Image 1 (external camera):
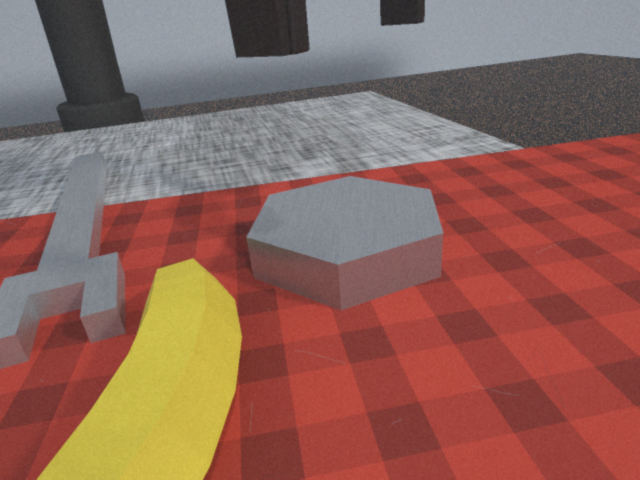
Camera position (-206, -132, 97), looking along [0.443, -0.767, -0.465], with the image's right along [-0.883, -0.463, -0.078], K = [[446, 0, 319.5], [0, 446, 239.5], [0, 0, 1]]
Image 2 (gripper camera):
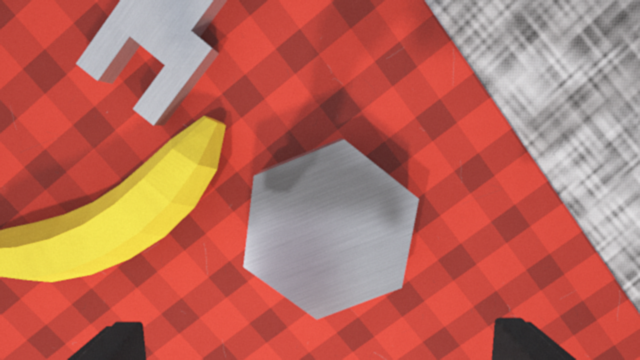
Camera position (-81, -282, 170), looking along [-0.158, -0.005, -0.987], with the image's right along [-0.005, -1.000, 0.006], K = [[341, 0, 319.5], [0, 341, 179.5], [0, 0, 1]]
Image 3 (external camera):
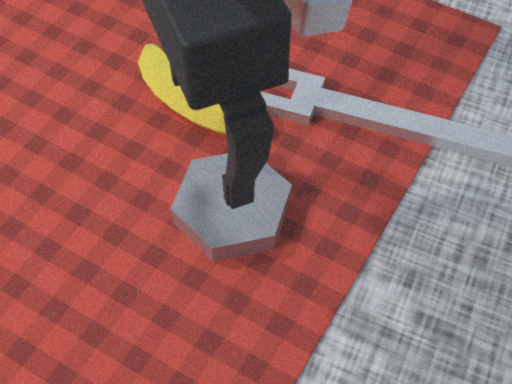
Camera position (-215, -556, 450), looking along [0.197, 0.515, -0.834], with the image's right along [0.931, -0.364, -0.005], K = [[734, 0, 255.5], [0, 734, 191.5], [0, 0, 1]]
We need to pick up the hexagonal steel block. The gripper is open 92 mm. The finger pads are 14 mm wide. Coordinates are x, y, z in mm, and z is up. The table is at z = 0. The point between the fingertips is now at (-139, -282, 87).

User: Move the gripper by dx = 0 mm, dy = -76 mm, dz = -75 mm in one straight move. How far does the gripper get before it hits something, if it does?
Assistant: About 98 mm

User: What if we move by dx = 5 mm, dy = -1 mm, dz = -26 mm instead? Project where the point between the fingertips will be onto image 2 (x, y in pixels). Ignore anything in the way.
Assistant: (322, 285)

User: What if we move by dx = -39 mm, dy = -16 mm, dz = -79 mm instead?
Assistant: (350, 318)

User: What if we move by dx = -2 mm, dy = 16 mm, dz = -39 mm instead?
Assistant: (278, 288)

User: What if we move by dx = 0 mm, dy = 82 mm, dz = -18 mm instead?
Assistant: (61, 314)

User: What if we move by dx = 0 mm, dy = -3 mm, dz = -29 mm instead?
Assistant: (326, 294)
